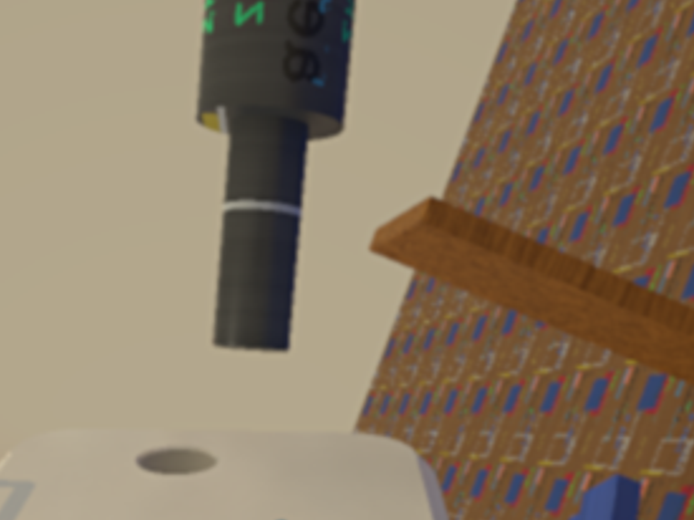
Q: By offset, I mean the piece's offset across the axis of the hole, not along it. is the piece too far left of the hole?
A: no

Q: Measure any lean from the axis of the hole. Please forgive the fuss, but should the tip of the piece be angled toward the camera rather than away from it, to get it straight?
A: No

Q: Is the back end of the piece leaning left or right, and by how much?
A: Right, 5°

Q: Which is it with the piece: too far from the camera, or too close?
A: Too close to the camera, 2 mm.

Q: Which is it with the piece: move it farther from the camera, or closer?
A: Move it farther from the camera, 2 mm.

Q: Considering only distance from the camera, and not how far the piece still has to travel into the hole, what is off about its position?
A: It is too close to the camera
